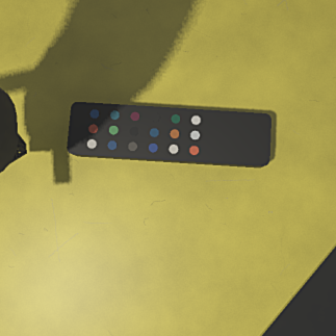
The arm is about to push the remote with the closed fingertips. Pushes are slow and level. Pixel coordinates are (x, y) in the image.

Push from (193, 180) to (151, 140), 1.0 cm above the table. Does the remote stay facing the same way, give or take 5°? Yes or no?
No
